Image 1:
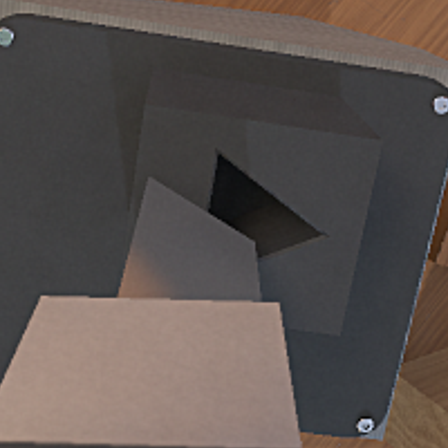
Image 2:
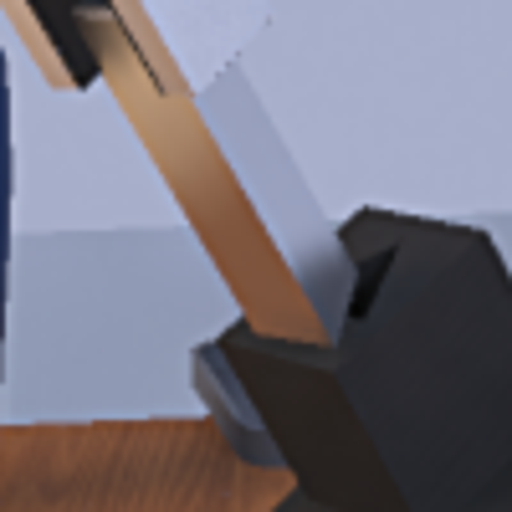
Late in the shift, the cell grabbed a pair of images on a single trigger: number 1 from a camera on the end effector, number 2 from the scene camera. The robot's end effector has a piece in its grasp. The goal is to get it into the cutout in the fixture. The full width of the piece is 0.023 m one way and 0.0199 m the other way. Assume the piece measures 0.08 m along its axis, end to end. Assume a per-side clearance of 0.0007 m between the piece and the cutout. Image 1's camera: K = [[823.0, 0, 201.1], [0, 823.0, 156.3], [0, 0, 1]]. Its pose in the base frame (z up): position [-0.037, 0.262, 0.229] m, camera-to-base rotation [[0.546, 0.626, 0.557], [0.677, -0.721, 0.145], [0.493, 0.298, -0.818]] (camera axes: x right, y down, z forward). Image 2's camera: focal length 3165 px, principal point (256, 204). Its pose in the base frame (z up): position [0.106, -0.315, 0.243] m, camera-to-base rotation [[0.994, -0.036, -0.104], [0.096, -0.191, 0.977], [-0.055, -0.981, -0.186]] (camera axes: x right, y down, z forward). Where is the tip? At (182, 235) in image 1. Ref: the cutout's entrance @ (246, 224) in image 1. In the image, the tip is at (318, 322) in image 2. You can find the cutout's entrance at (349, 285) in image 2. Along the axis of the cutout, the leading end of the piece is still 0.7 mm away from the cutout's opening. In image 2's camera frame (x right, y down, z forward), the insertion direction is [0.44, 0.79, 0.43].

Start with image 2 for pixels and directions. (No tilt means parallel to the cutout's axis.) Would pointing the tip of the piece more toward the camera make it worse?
No
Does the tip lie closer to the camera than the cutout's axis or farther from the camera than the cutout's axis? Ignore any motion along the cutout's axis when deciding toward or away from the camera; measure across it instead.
Closer
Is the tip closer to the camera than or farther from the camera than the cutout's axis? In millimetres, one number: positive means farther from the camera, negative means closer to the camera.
-8.3
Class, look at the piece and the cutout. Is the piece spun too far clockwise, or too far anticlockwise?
anticlockwise
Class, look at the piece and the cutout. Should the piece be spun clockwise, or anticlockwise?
clockwise
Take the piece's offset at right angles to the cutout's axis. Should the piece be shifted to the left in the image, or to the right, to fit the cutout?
It should be shifted to the right.
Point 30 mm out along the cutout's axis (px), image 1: (260, 292)
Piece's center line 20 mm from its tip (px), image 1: (177, 282)
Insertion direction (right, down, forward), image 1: [-0.02, -0.26, 0.97]
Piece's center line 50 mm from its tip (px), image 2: (200, 119)
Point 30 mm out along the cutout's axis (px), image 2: (281, 162)
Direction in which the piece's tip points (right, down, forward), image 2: [0.44, 0.76, 0.47]
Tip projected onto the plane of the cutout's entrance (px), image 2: (320, 324)
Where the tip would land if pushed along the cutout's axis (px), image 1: (182, 234)
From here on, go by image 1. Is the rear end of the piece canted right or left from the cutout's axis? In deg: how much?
Left, 2 deg
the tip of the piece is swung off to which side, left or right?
right
